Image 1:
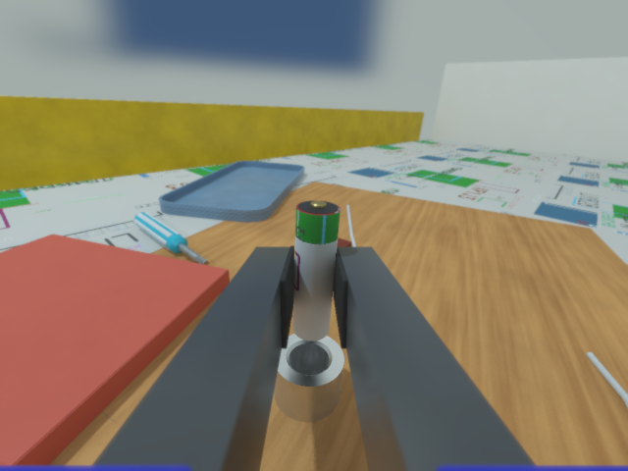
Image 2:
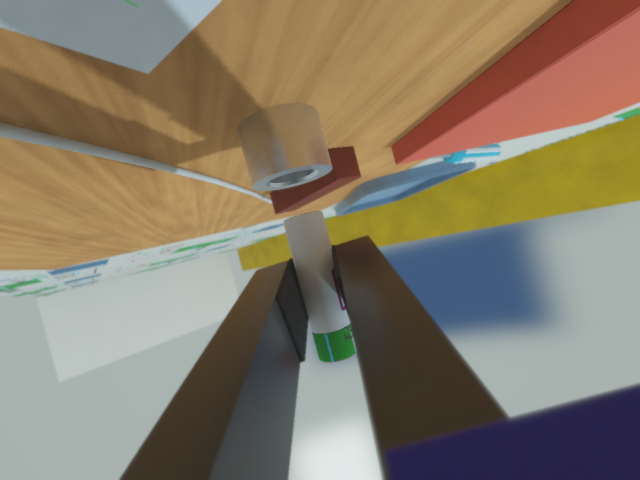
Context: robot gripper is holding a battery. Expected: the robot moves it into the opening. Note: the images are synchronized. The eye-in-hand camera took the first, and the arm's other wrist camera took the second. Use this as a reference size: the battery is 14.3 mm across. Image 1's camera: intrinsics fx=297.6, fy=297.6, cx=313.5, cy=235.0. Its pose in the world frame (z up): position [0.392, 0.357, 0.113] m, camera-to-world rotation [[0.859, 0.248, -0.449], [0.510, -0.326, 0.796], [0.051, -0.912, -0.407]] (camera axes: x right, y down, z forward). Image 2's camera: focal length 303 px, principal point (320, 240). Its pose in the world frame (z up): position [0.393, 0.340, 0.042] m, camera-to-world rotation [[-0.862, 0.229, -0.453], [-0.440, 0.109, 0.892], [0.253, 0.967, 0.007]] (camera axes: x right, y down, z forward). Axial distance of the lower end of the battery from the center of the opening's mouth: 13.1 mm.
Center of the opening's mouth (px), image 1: (309, 356)
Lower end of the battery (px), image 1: (311, 328)
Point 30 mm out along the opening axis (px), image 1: (312, 294)
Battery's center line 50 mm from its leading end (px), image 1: (318, 206)
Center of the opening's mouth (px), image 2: (292, 178)
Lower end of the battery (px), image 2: (302, 215)
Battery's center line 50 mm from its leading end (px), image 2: (338, 353)
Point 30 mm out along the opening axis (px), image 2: (314, 262)
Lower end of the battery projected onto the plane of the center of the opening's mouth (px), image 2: (293, 179)
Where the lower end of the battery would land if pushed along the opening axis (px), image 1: (309, 353)

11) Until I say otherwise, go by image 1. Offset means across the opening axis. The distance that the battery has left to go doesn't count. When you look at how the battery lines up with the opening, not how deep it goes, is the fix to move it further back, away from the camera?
No

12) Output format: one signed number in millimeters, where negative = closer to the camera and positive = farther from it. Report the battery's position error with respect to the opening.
1.2
